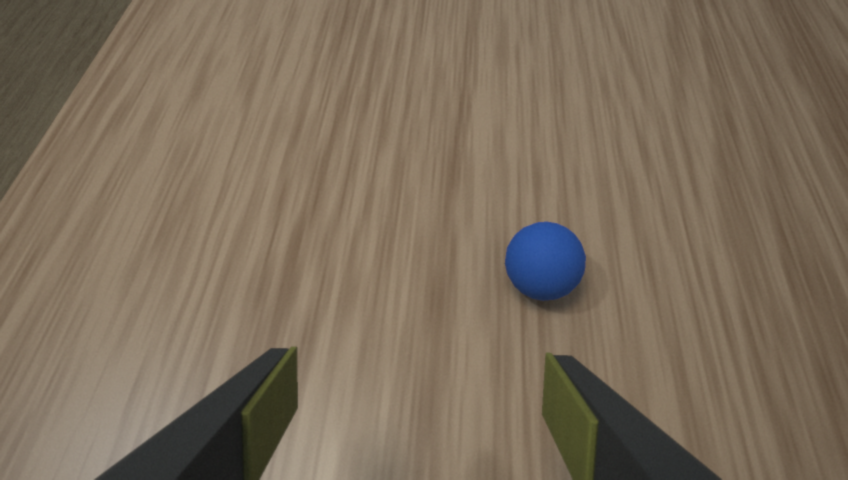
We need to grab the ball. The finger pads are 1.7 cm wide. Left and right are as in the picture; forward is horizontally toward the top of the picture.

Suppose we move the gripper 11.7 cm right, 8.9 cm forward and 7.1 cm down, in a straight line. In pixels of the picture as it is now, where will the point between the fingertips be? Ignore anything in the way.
[665, 237]

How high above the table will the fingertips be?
1.8 cm

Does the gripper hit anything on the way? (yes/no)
yes

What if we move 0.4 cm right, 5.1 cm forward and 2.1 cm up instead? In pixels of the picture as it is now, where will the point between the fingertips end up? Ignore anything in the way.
[438, 174]

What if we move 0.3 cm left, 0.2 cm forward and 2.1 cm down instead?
[411, 394]

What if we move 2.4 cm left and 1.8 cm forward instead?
[333, 313]

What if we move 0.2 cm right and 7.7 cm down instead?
[424, 438]
